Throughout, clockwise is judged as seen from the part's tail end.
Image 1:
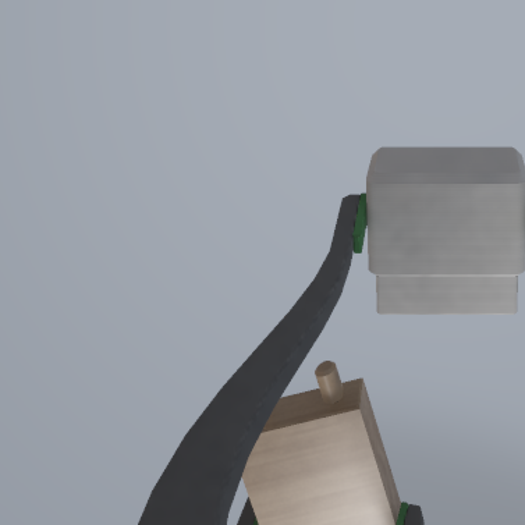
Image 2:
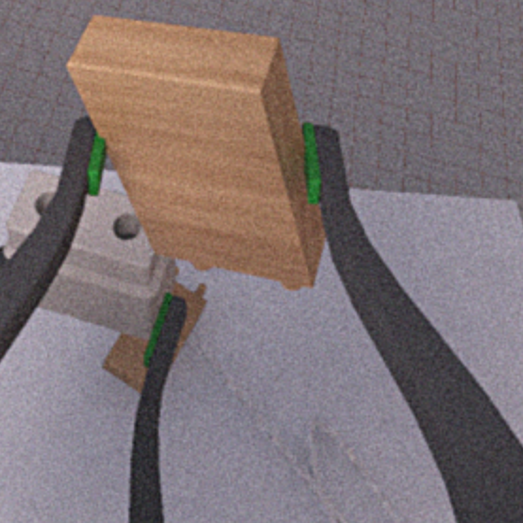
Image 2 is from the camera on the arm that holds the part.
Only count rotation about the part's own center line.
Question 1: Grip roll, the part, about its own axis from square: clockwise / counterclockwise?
clockwise
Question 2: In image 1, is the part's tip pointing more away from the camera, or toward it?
toward
